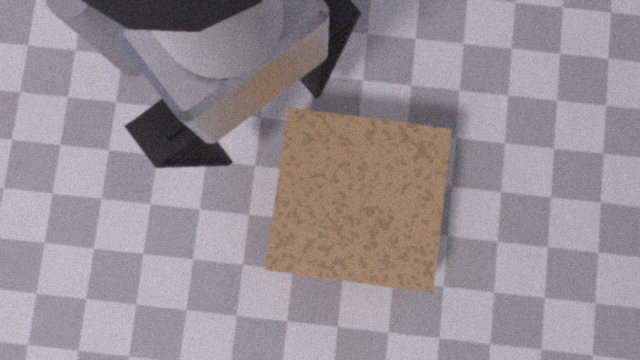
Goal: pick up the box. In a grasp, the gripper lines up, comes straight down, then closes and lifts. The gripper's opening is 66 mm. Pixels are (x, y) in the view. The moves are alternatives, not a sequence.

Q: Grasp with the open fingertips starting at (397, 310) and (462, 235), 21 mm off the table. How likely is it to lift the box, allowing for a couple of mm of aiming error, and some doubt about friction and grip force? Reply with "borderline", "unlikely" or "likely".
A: unlikely

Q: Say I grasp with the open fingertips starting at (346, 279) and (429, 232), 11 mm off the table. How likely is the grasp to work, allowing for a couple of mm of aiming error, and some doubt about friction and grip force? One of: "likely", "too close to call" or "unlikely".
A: unlikely
